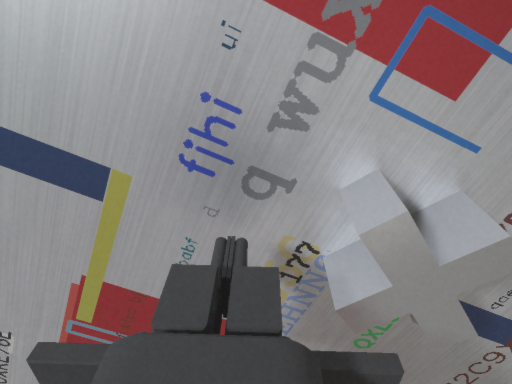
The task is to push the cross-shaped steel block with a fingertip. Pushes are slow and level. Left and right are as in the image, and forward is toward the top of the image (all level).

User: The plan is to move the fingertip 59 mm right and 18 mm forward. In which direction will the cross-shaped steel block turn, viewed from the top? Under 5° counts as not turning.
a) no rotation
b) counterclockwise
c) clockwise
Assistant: c

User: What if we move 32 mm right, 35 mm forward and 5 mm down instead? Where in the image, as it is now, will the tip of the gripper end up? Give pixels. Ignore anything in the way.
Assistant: (315, 173)
